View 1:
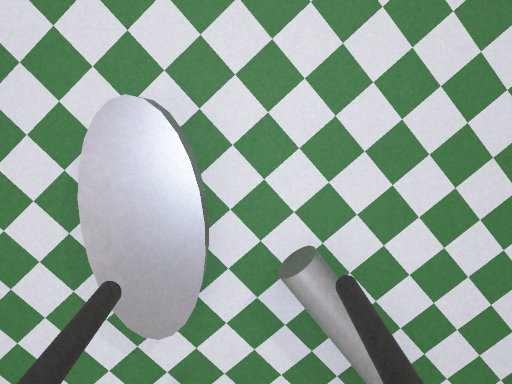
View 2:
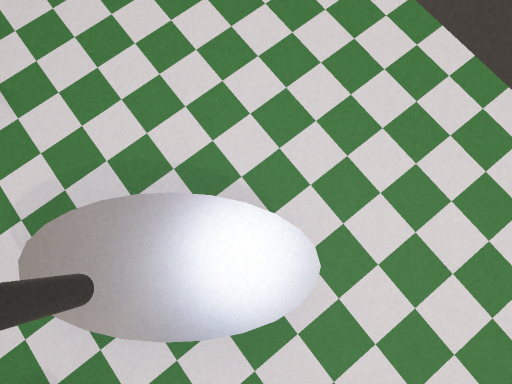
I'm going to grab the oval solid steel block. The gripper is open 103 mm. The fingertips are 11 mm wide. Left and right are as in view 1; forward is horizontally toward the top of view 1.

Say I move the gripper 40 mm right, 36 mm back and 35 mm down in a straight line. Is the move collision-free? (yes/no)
yes
